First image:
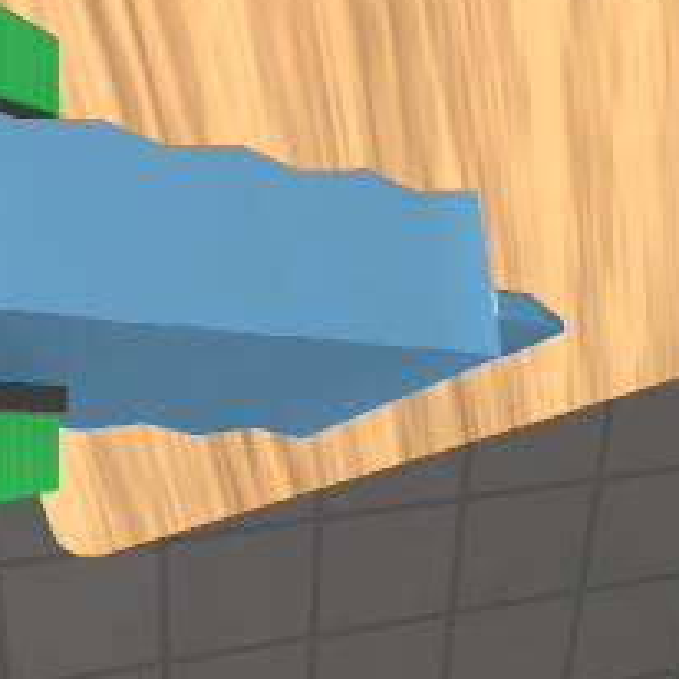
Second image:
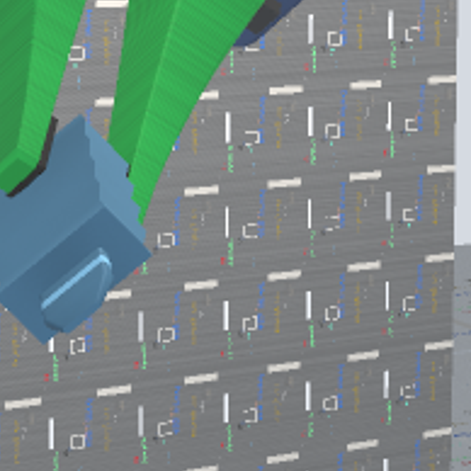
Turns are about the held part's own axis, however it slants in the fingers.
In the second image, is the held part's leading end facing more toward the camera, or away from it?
toward

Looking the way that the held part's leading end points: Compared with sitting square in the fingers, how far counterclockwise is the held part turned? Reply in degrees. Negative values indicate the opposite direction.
+13

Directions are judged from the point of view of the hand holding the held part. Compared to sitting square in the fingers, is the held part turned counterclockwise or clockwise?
counterclockwise

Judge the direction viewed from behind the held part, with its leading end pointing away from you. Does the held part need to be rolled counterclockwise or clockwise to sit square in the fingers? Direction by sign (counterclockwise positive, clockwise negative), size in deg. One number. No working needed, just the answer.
-13
